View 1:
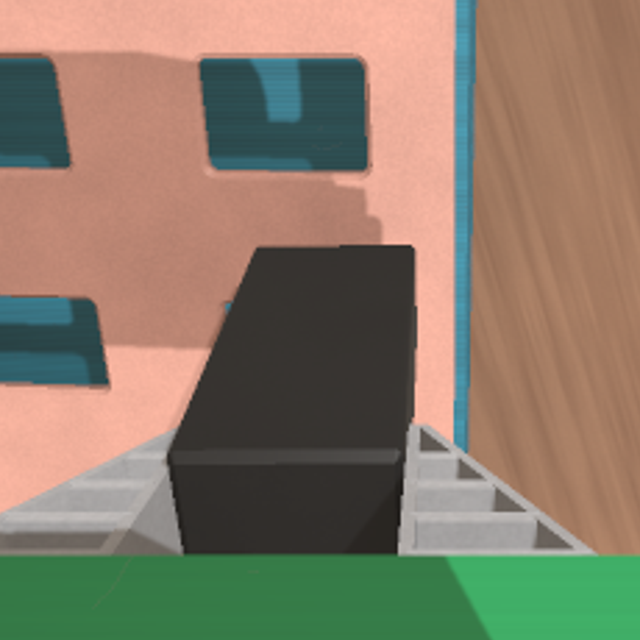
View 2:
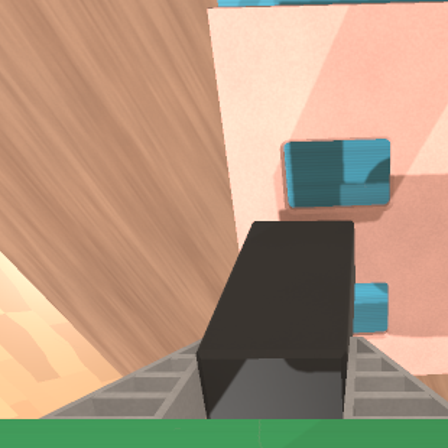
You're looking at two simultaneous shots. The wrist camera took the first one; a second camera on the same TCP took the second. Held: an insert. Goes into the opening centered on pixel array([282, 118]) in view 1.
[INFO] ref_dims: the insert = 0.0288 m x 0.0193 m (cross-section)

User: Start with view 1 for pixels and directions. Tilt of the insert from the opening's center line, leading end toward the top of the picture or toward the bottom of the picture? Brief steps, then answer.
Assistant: Leading end at (338, 291)
50 mm back along its center line: (304, 450)
If it were straight, that would be at (276, 433)
The difference has a component of 16.1 px toward the bottom of the picture
At about 6.28 px/mm, that's 16.1 / 6.28 = 2.6 mm
Its tail end leans asin(2.6 / 50) = 3° that way, so its leading end points toward the top of the picture
Final answer: Up
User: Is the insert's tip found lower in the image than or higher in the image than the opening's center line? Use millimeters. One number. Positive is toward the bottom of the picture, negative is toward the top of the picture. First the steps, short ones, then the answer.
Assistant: Leading end at (338, 291), opening at (282, 118)
Gap along the axis ≈ 10.3 mm
Pushed straight in, it lands at (347, 271)
Its miss has a component of 151.2 px toward the bottom of the picture
Scale that way ≈ 5.17 px/mm
Offset = 151.2 / 5.17 = 29.2 mm
Final answer: 29.2
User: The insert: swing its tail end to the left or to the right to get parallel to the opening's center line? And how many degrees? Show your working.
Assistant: Leading end at (338, 291)
50 mm back along its center line: (304, 450)
If it were straight, that would be at (276, 433)
The difference has a component of 26.7 px to the right
At about 7.22 px/mm, that's 26.7 / 7.22 = 3.7 mm
Its tail end leans asin(3.7 / 50) = 4° that way, so its leading end points to the left
Final answer: Left, 4°
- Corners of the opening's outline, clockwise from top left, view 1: (194, 59), (362, 59), (367, 175), (206, 173)
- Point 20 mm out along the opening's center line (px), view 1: (254, 145)
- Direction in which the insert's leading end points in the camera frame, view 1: [0.02, -0.47, 0.88]
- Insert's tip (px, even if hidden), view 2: (305, 250)
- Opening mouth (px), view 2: (342, 312)
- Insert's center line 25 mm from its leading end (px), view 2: (295, 293)
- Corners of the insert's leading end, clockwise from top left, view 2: (256, 223), (350, 222), (351, 275), (262, 276)
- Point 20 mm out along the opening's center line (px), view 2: (345, 350)
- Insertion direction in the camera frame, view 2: [-0.05, -0.52, 0.85]
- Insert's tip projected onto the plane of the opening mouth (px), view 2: (305, 234)
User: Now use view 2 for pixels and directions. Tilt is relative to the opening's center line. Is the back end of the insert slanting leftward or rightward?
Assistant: It slants leftward.
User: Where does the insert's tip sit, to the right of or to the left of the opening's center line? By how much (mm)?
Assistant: Left, 11.2 mm
